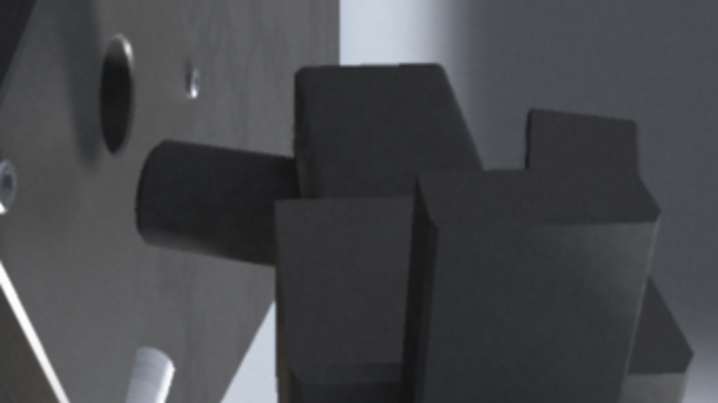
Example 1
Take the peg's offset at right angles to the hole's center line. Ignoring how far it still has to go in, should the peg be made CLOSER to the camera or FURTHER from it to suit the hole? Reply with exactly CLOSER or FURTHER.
FURTHER
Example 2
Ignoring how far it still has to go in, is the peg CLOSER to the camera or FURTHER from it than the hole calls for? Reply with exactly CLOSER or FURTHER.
CLOSER
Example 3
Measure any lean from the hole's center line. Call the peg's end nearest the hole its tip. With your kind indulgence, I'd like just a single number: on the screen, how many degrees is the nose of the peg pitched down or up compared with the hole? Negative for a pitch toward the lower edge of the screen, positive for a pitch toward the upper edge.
+6°
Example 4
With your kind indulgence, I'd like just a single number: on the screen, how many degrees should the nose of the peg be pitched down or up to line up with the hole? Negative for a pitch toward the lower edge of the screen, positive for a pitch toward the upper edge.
-6°
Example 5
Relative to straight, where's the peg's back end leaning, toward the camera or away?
It's leaning toward the camera.
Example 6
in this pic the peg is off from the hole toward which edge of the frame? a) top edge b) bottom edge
b
